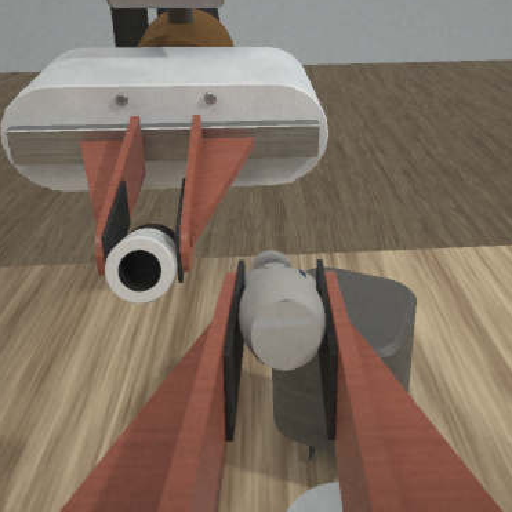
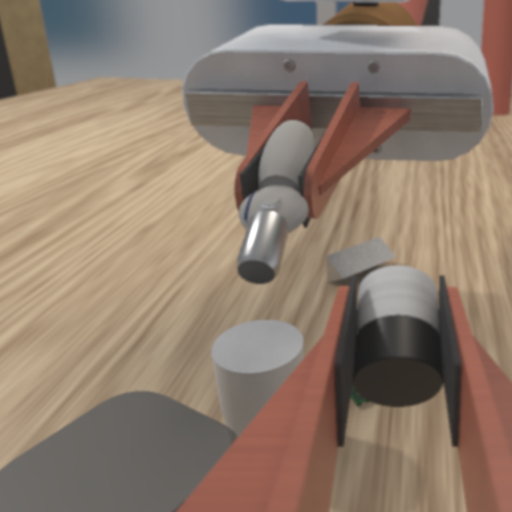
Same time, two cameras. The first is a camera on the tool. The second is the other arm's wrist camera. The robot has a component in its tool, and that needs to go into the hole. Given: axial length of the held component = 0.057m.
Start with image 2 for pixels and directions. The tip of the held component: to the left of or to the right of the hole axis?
Left

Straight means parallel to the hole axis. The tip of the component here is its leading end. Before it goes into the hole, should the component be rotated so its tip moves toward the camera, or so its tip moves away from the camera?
It should be rotated so its tip moves toward the camera.

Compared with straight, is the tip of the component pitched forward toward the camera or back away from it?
The tip is pitched back away from the camera.
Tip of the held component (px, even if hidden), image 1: (270, 269)
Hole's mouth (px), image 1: (139, 270)
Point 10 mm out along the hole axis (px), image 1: (133, 280)
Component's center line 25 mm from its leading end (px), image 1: (275, 290)
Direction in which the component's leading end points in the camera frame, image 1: [-0.09, -0.02, 1.00]
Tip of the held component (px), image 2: (256, 272)
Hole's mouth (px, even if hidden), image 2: (397, 291)
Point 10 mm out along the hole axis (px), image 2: (397, 260)
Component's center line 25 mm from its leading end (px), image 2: (276, 202)
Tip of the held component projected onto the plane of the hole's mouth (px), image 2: (251, 291)
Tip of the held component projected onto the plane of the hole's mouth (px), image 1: (269, 264)

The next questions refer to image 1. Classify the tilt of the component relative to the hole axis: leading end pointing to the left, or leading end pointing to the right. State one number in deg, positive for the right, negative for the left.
+1.5

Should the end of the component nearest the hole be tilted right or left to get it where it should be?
left
